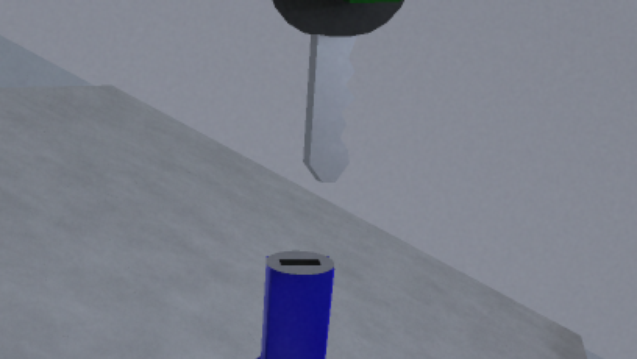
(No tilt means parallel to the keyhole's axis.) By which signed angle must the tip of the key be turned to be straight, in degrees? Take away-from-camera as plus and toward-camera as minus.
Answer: +5°

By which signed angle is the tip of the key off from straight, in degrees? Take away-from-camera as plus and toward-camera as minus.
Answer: -5°

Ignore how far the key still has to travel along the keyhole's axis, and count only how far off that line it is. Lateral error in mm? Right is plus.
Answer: 3.3 mm

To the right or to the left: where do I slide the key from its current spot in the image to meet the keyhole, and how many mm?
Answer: To the left, 3.3 mm

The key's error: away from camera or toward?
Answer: Toward the camera.
